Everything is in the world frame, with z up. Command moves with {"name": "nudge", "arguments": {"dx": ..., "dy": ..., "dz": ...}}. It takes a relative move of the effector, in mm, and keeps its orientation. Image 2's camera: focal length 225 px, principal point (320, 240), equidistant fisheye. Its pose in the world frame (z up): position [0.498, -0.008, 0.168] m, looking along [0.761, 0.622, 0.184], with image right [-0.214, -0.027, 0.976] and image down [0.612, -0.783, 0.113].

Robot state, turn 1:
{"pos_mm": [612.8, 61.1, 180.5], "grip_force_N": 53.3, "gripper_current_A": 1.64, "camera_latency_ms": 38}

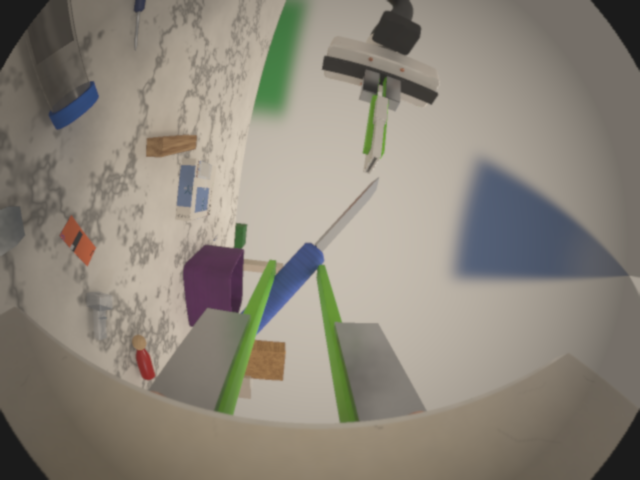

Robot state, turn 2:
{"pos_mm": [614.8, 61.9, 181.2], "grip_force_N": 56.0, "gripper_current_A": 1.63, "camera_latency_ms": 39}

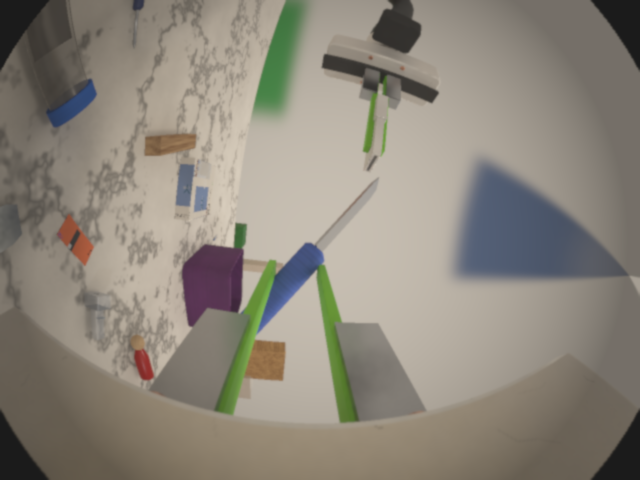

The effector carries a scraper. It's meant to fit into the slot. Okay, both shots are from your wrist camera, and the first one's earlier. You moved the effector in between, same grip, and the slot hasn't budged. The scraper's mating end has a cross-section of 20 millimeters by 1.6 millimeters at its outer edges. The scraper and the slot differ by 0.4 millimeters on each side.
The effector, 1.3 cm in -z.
{"name": "nudge", "arguments": {"dx": 0.0, "dy": 0.0, "dz": -13.0}}
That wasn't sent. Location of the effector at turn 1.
[612.8, 61.1, 180.5]
